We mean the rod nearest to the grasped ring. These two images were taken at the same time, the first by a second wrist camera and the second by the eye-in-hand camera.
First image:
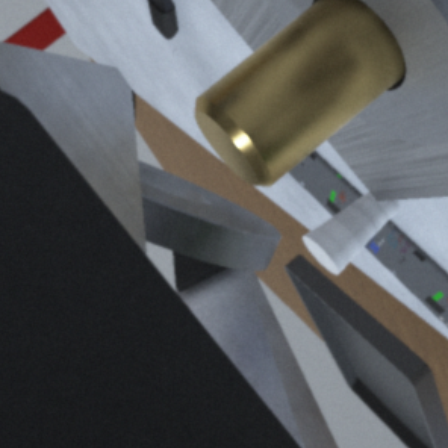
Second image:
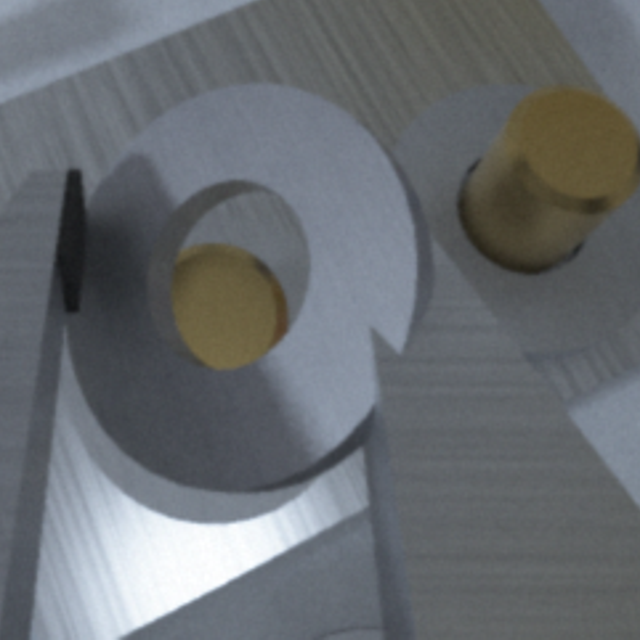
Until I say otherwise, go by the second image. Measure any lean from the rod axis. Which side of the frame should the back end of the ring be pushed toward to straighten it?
Right
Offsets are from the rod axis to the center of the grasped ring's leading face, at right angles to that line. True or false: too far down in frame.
False
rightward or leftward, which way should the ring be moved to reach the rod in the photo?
leftward
